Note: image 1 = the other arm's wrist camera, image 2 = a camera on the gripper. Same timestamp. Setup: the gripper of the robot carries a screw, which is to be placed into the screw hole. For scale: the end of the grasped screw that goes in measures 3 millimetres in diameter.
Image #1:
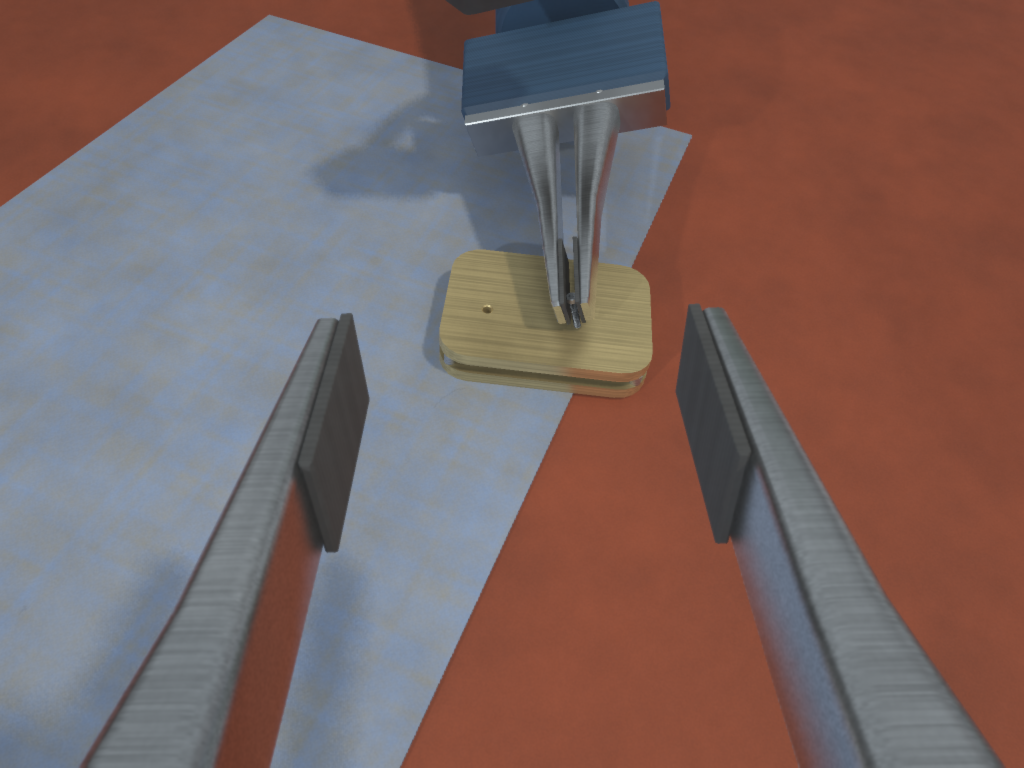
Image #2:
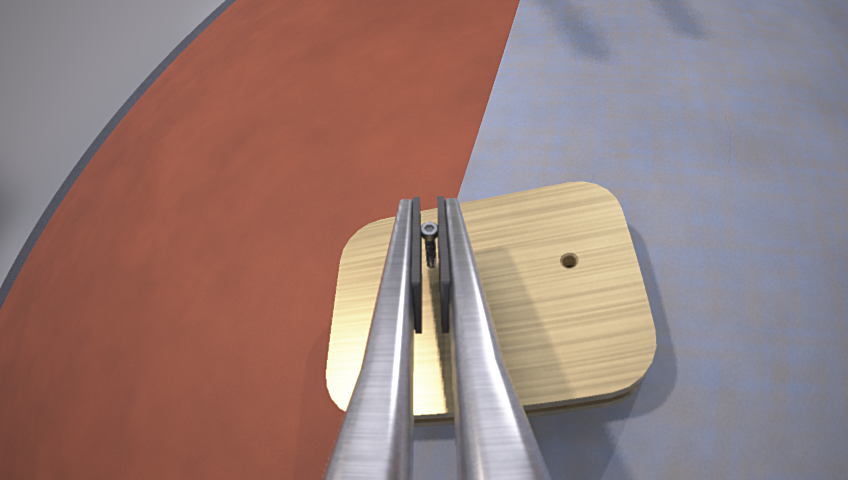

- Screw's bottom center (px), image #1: (577, 325)
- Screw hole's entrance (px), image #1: (487, 309)
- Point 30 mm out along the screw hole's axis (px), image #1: (490, 255)
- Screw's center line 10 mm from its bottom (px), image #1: (574, 309)
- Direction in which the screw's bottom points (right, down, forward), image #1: [0.20, 0.63, 0.75]
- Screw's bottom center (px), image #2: (431, 264)
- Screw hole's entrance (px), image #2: (569, 260)
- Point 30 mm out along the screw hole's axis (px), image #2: (561, 188)
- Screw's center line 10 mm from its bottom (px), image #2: (430, 244)
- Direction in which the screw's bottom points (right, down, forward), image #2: [0.05, 0.58, 0.82]
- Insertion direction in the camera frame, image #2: [0.32, 0.55, 0.77]
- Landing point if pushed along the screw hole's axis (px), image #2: (433, 267)
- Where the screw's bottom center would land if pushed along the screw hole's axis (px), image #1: (577, 328)

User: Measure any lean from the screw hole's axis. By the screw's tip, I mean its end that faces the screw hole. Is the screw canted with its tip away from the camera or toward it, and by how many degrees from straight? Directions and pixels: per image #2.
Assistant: Tip away from the camera, 4°

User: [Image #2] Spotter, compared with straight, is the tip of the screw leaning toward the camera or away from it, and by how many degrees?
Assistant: Away from the camera, 4°

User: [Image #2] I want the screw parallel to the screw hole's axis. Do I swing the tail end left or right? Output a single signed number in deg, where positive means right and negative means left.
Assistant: -16

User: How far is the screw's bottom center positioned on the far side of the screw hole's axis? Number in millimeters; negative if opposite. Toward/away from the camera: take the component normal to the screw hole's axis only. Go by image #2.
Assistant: 13.4
